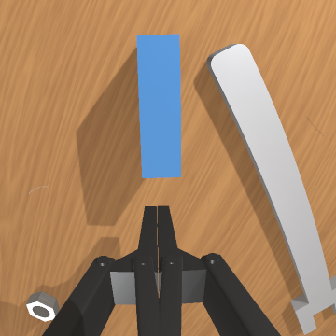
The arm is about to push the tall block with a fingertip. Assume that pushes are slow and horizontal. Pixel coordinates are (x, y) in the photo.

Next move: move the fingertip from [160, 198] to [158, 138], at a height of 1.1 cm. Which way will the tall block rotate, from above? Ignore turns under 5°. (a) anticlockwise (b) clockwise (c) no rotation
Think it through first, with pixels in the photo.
In the photo, it goes mostly up.
The center of mass is at [158, 97]. Projected to the push's height, it's at [157, 91].
The push's line passes through the center of mass.
Pushing up, through the center of mass, slides it with almost no turn.
Answer: c
